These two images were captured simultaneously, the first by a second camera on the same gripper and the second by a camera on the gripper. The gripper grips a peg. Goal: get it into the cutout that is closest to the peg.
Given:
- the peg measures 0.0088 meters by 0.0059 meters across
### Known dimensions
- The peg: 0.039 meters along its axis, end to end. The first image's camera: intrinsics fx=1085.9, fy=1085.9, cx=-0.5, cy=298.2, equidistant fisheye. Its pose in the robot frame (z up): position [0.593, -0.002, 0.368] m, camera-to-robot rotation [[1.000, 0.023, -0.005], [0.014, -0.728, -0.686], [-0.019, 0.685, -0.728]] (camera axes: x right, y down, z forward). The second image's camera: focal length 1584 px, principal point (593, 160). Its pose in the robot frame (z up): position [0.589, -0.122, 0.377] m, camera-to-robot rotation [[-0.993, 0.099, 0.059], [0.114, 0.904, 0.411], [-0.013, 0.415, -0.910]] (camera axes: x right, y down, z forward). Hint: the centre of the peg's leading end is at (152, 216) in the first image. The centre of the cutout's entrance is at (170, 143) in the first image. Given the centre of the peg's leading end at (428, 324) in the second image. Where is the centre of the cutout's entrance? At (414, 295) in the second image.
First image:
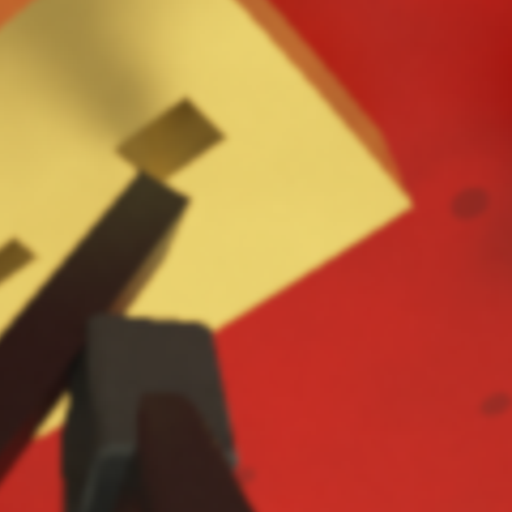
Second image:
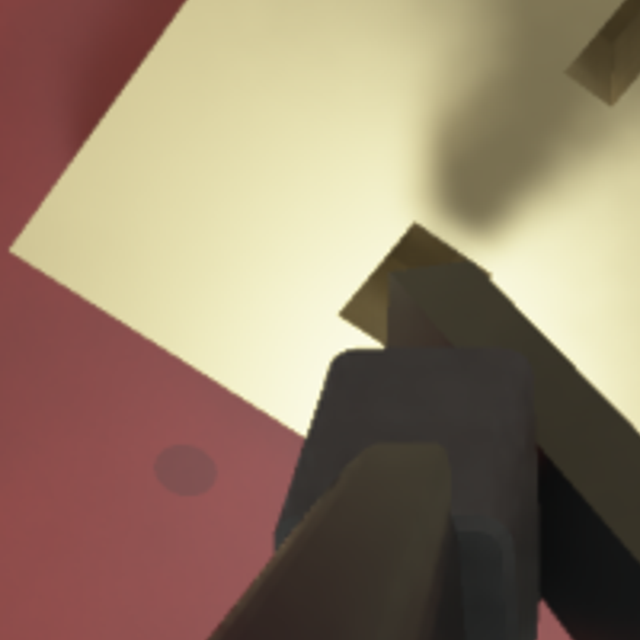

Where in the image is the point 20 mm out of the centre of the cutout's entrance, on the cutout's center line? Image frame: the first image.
(192, 271)
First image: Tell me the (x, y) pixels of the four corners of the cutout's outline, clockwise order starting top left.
(112, 149), (186, 95), (228, 137), (155, 189)
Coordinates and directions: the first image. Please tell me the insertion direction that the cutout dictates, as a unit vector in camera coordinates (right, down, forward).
[0.02, -0.69, 0.73]
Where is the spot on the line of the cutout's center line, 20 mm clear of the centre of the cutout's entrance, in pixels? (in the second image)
(377, 453)
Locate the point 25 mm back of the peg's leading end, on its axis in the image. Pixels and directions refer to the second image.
(602, 529)
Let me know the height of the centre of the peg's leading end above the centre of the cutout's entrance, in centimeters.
0.91 cm
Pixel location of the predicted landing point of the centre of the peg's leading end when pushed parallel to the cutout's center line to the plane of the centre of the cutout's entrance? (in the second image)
(441, 261)
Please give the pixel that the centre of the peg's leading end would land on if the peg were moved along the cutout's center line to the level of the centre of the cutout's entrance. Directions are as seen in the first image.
(144, 162)
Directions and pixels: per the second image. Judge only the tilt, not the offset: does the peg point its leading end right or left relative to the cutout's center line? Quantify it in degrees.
Left, 27.7°
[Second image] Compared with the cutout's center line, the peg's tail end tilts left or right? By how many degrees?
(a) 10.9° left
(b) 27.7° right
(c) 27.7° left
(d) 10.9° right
b
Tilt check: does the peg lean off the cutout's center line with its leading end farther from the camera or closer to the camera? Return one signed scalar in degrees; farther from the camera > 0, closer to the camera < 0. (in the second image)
7.3
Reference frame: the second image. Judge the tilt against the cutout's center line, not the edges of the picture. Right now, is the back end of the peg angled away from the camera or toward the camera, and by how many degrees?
Toward the camera, 7.3 degrees
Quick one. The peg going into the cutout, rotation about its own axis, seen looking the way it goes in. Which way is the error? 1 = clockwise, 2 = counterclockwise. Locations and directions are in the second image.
2
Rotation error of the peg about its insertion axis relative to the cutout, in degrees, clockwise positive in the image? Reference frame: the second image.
-32.3
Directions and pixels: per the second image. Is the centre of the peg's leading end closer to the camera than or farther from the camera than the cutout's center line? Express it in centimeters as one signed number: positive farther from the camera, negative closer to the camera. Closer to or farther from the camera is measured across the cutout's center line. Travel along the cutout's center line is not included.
-0.33
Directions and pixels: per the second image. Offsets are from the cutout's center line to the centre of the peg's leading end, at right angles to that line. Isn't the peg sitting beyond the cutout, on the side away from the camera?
No
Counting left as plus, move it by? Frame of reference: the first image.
-3.0 mm
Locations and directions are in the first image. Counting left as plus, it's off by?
3.0 mm
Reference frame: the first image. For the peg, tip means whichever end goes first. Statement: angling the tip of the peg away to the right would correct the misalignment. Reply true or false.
false
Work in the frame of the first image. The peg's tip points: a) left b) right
b
